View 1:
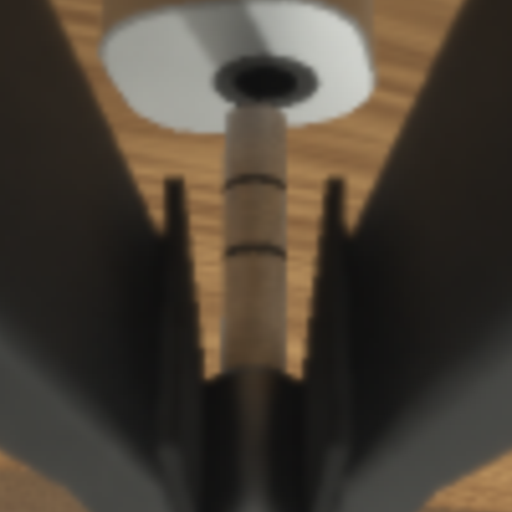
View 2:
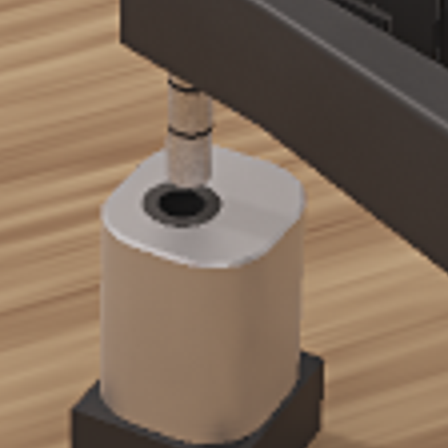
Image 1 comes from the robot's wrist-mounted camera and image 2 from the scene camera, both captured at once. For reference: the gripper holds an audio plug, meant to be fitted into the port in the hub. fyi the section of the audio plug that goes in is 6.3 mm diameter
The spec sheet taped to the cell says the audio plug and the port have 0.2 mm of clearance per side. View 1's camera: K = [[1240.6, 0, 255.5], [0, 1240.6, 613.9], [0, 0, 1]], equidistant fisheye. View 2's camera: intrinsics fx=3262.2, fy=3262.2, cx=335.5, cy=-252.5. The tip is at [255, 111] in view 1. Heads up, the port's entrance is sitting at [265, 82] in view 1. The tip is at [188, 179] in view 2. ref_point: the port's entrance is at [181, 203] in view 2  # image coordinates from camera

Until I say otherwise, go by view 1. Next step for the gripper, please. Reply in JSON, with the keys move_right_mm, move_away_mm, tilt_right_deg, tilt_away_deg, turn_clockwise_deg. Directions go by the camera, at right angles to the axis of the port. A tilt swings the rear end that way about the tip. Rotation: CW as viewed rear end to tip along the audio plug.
{"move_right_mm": 1.0, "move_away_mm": 0.3, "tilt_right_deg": 0, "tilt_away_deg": 0, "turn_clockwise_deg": 0}
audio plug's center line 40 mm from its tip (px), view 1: [253, 487]
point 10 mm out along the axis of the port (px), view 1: [265, 165]
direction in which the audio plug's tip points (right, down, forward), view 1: [0.01, -0.99, 0.12]
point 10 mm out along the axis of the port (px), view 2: [183, 144]
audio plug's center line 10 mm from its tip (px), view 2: [190, 120]
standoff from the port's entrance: 3.7 mm
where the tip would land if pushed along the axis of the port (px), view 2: [188, 201]
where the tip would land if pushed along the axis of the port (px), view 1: [255, 81]
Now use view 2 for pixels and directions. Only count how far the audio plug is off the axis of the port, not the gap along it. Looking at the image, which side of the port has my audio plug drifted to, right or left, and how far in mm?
Right, 0.9 mm
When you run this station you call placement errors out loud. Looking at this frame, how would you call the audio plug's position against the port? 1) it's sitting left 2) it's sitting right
2
